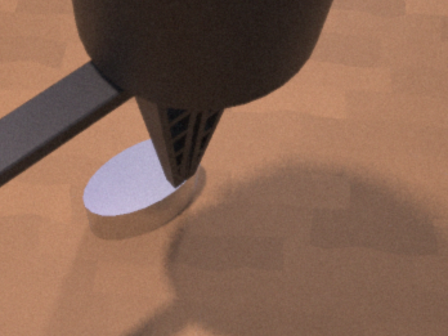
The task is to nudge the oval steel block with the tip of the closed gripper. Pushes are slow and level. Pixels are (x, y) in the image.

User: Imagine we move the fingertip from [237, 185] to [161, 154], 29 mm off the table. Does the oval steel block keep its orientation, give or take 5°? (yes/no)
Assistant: no
